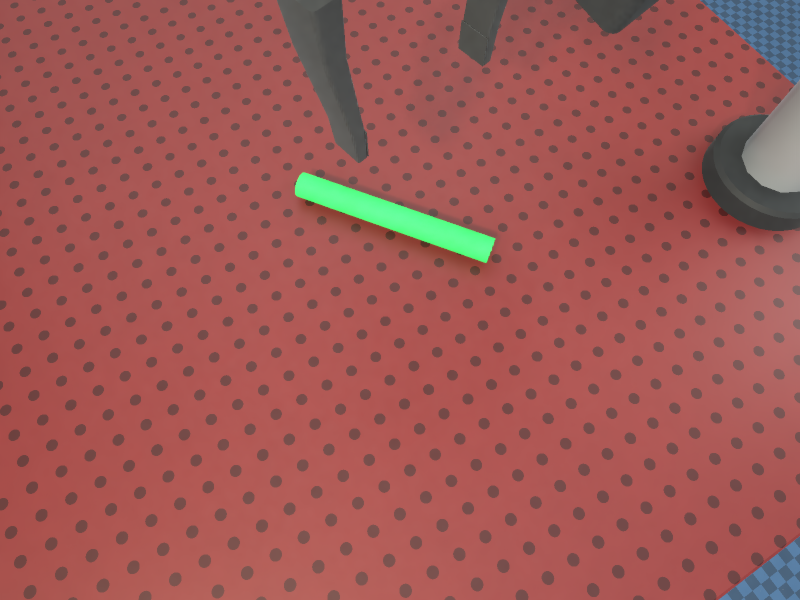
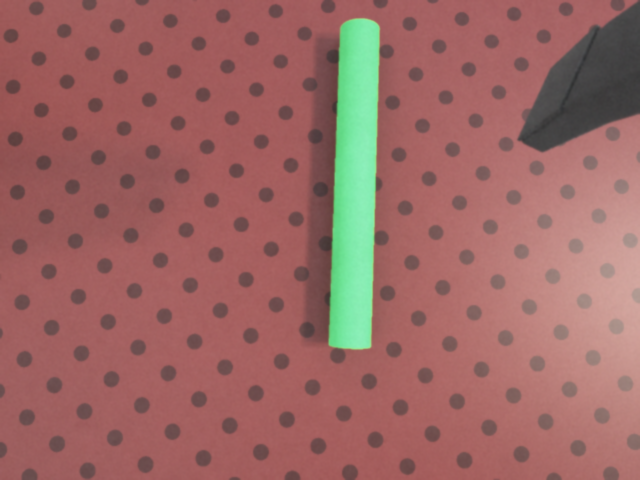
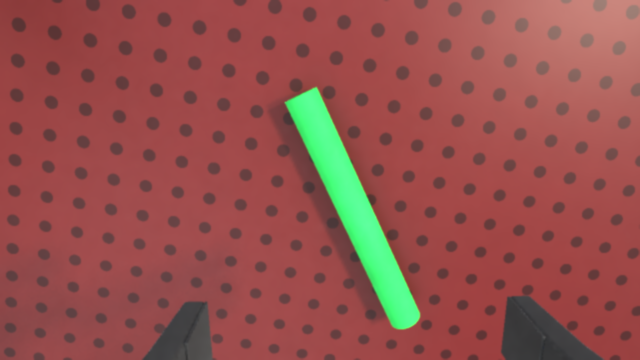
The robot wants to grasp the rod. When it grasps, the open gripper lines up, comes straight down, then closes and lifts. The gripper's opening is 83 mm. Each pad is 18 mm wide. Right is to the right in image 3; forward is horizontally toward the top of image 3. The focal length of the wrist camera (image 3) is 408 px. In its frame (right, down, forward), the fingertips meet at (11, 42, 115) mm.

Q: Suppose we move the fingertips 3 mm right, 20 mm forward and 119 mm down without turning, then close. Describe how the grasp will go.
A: It's held firmly, and lifts cleanly.

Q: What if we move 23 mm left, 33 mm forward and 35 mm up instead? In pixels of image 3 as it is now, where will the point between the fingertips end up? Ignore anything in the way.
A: (249, 284)

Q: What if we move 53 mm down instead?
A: (344, 249)

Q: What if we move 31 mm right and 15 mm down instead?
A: (450, 298)

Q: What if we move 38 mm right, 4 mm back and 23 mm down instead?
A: (462, 298)

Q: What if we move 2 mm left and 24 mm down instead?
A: (345, 284)

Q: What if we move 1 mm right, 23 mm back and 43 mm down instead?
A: (346, 312)
